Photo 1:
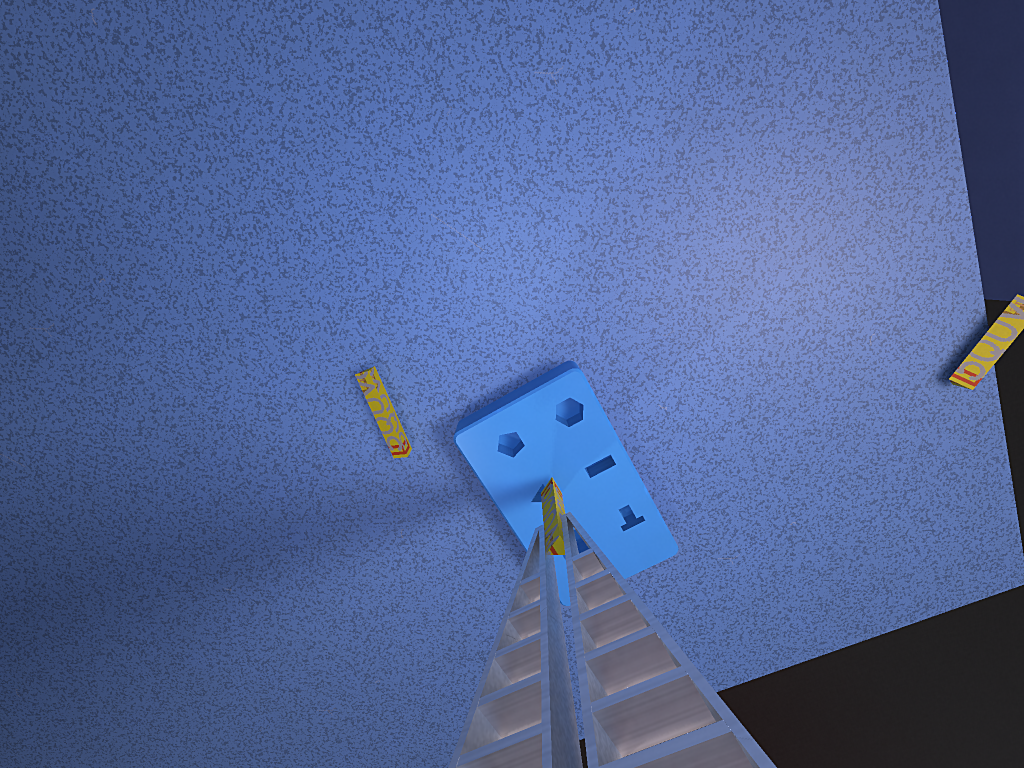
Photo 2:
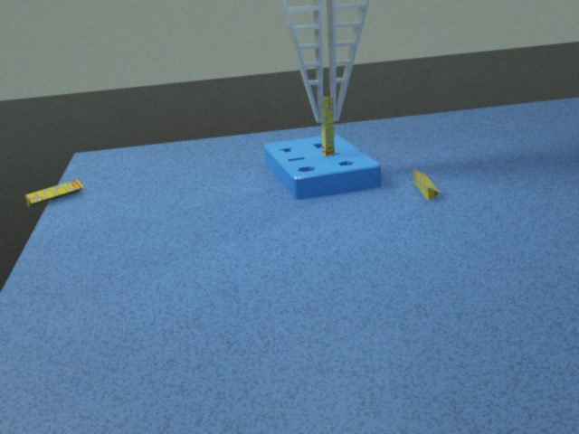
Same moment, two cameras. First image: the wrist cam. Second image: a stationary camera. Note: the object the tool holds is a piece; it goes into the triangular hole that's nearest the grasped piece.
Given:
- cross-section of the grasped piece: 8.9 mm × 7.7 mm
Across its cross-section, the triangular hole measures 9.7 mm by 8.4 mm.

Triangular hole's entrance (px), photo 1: (542, 496)
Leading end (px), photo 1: (551, 487)
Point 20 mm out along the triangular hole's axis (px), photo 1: (546, 523)
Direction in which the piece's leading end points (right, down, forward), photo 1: [0.01, -0.28, 0.96]
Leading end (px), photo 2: (327, 155)
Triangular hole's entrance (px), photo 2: (334, 153)
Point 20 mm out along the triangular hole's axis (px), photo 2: (332, 125)
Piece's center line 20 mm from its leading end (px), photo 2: (326, 126)
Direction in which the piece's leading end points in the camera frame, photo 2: [0.04, 0.94, 0.33]
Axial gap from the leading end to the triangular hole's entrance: 0.3 mm
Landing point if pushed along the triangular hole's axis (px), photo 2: (327, 155)
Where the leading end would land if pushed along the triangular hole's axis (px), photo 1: (551, 487)

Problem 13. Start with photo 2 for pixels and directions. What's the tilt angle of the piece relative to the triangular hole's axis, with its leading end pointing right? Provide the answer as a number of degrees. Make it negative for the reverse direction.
-2.1

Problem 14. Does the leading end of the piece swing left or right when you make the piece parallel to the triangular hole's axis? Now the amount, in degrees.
2.1° right

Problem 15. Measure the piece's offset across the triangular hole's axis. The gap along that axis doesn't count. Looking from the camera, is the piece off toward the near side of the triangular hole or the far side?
Near side
